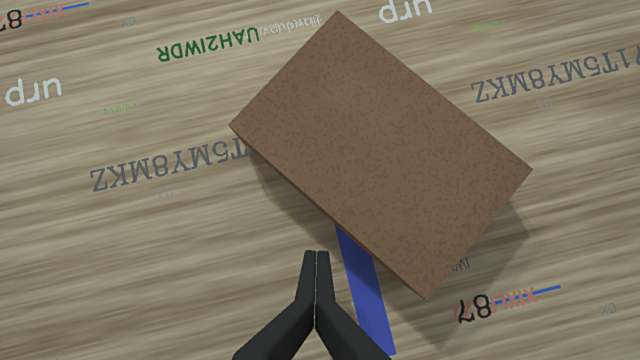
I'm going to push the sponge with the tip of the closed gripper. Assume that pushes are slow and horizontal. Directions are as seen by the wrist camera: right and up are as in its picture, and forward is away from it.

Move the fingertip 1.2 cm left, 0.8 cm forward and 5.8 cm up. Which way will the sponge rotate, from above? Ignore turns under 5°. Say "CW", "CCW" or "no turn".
CW

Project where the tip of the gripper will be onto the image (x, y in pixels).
(287, 116)

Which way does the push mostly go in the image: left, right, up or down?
up

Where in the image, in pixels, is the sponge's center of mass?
(374, 154)

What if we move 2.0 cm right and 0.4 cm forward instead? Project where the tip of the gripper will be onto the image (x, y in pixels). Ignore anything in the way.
(367, 262)

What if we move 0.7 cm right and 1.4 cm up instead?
(335, 227)

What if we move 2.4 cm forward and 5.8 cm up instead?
(318, 121)

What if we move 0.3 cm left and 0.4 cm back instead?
(306, 267)
